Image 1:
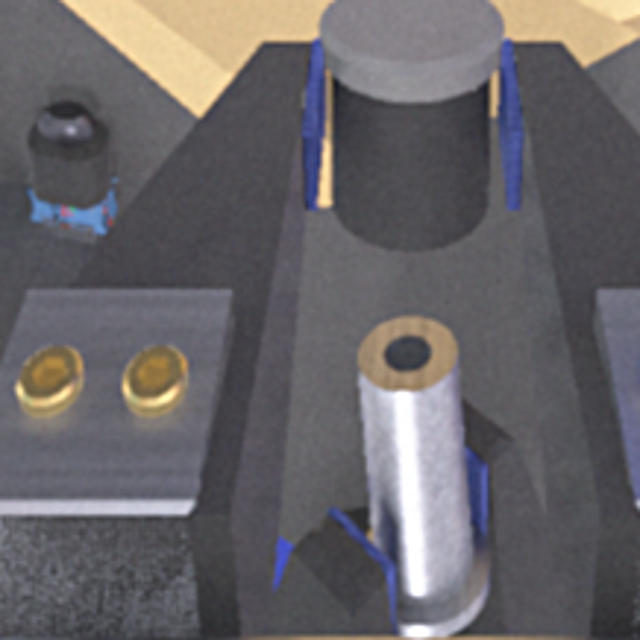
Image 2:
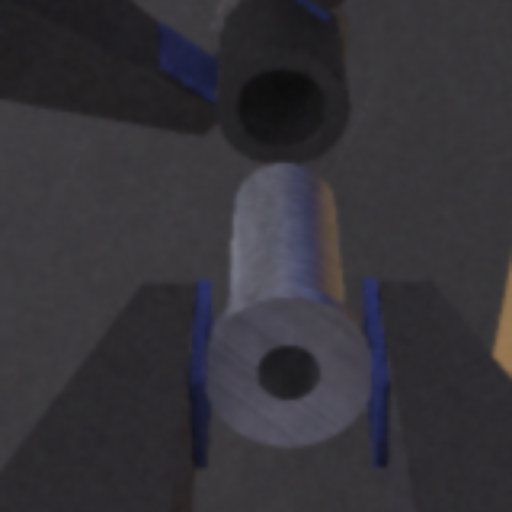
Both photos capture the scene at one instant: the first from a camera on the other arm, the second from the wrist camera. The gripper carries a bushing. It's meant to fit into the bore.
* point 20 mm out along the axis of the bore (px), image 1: [408, 325]
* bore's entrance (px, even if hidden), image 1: [409, 196]
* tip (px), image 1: [407, 353]
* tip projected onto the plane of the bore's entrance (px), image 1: [409, 196]
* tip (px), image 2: [284, 208]

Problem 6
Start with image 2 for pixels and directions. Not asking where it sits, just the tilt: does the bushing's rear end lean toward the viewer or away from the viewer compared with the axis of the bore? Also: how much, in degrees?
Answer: 6.6 degrees toward

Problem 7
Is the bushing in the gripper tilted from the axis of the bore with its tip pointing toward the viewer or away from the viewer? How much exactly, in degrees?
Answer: 6.6 degrees away
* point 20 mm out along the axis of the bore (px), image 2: [284, 188]
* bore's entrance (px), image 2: [282, 110]
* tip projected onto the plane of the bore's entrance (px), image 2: [282, 110]
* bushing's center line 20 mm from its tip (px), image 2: [286, 296]
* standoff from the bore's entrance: 24.5 mm
